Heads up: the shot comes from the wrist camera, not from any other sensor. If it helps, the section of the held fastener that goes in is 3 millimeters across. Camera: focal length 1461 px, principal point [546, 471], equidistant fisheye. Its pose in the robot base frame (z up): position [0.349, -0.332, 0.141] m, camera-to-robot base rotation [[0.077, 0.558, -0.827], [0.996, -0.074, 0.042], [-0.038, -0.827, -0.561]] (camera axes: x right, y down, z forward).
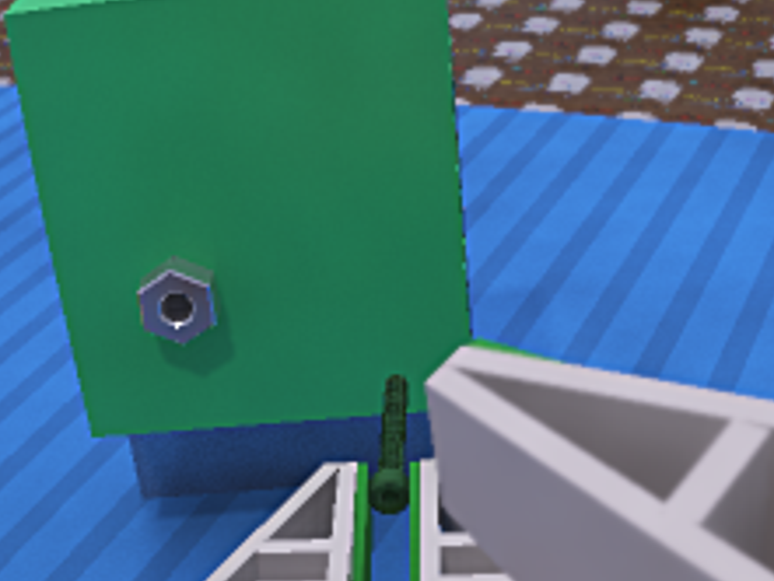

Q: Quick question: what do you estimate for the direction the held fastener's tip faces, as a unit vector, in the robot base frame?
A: [-1.00, 0.02, -0.04]

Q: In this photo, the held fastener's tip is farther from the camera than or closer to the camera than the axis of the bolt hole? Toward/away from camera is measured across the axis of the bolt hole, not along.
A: Closer

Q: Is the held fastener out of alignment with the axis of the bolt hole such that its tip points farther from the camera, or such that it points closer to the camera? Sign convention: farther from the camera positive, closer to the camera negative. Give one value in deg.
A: 2

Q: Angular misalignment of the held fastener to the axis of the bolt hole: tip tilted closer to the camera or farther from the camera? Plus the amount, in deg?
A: 2° farther

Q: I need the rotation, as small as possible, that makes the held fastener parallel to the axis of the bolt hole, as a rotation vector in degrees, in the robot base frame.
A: [0, 2, 1]

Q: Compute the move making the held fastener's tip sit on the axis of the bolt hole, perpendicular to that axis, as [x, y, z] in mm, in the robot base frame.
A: [0.0, -31.5, 1.2]
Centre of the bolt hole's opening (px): [176, 309]
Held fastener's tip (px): [396, 384]
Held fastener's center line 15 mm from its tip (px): [392, 445]
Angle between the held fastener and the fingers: 2°
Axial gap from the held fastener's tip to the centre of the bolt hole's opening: 23.8 mm
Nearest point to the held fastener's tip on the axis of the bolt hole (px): [150, 395]
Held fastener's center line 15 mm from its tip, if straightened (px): [395, 449]
